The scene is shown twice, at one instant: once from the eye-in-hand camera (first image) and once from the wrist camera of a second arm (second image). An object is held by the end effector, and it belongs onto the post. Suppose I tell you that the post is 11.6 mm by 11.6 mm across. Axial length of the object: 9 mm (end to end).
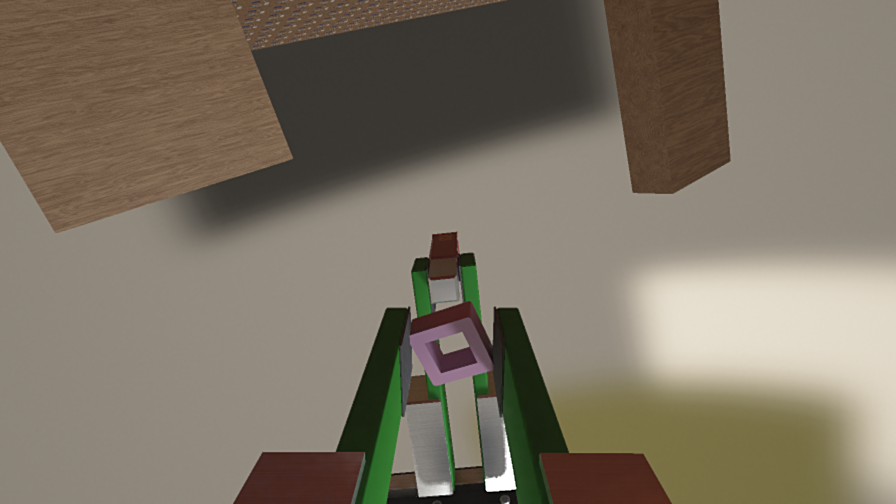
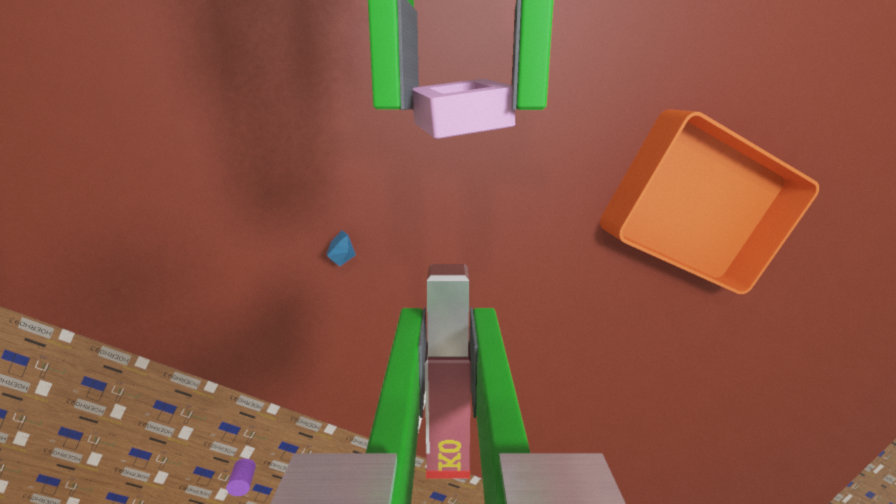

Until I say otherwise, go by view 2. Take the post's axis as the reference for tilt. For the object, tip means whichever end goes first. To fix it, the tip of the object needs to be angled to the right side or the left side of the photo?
It needs to be angled to the left side.

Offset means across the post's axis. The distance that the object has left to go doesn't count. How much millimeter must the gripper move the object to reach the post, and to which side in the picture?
3.7 mm to the left

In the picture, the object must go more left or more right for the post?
More left

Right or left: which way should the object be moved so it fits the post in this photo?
left

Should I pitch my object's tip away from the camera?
No.

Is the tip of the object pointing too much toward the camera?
No
